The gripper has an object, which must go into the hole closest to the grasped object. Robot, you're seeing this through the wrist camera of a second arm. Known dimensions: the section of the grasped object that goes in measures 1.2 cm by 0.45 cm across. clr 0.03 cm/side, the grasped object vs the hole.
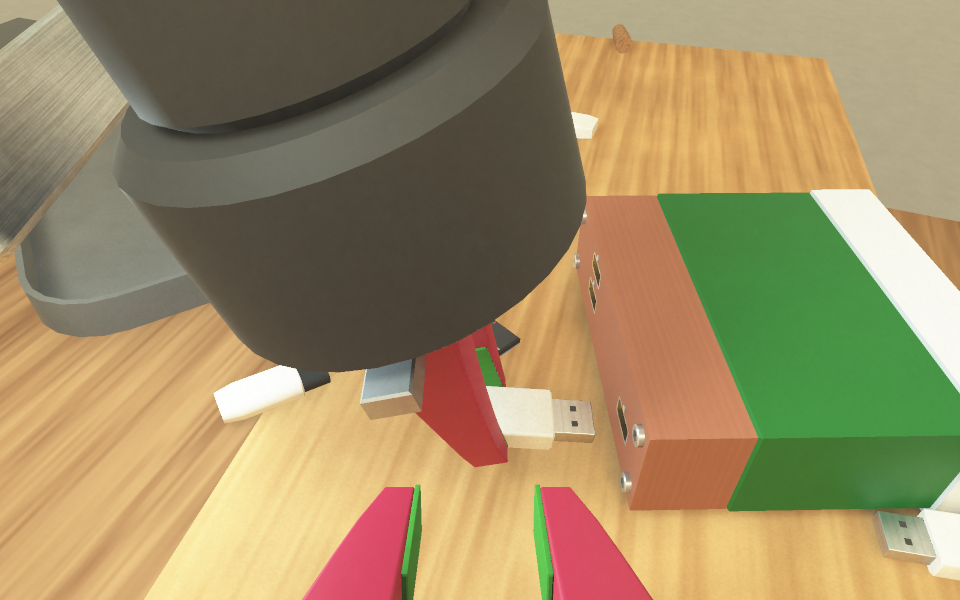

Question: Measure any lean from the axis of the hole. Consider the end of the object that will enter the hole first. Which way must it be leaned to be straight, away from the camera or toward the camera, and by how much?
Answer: Toward the camera, 3°

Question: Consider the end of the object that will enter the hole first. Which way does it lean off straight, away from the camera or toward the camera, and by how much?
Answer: Away from the camera, 3°

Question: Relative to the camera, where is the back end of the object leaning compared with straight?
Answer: Toward the camera

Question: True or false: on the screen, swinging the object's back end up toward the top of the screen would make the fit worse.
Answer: True
